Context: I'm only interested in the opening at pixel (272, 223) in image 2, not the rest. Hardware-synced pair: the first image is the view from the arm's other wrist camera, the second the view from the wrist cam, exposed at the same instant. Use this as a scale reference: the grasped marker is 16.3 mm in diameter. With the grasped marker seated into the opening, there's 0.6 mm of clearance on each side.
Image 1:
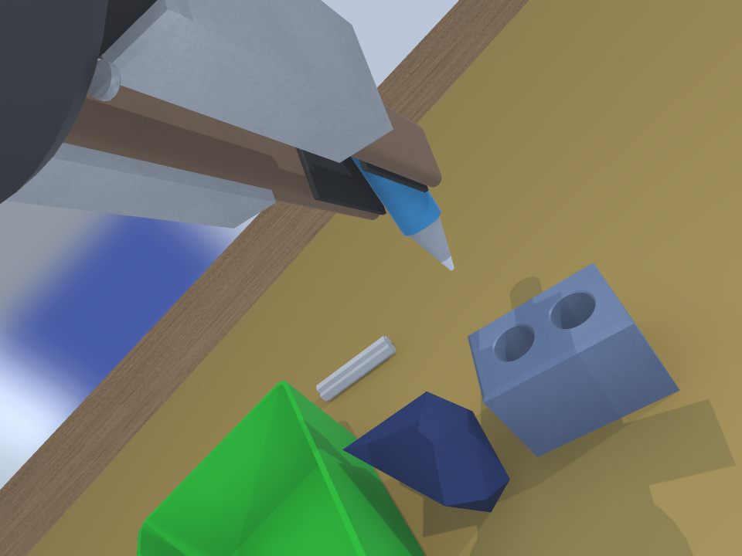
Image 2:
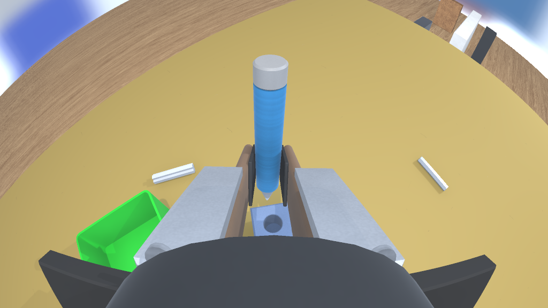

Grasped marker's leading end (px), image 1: x=452, y=269
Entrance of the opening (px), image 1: x=513, y=342
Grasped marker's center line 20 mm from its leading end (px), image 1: x=425, y=227
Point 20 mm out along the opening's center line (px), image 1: x=485, y=311
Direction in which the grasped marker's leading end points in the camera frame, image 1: [0.55, 0.77, 0.32]
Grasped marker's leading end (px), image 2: x=267, y=199
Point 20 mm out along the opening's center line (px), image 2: x=271, y=217
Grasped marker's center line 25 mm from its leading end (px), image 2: x=267, y=181
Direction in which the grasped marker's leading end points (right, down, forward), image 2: [-0.03, 0.66, 0.75]
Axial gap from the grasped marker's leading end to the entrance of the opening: 37 mm
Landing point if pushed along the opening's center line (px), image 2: x=269, y=213
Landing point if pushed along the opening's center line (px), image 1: x=504, y=328
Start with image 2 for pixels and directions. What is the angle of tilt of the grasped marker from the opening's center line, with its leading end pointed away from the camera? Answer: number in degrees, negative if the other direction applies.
-9
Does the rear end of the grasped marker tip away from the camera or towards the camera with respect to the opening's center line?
Away
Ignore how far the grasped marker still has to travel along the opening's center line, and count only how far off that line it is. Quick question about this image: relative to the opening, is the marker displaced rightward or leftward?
It's displaced leftward.
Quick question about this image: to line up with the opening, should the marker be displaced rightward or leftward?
It should be displaced rightward.
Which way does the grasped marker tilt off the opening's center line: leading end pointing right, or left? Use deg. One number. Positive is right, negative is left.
-5
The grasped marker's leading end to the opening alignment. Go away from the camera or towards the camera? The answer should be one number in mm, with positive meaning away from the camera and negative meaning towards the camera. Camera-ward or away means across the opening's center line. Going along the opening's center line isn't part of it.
-10
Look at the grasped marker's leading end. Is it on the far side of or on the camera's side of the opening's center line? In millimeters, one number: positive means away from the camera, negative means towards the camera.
10
